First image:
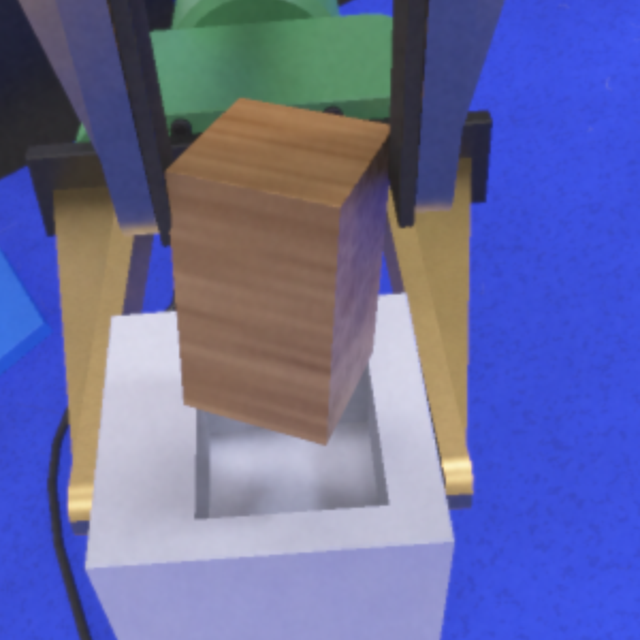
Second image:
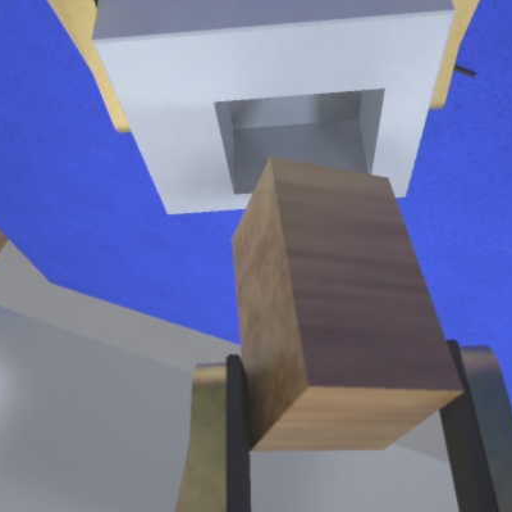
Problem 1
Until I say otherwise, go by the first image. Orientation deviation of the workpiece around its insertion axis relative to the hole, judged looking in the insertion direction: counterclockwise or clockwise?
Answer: clockwise
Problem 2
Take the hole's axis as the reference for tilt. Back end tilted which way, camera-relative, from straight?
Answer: Away from the camera.
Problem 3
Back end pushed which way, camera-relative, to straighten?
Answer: Toward the camera.
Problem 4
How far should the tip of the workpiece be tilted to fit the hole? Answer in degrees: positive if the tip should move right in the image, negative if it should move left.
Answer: +5°
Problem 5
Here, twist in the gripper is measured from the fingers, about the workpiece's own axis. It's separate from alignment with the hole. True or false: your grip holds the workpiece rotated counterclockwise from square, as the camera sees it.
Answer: False
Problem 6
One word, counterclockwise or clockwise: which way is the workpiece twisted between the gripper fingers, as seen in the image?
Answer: clockwise
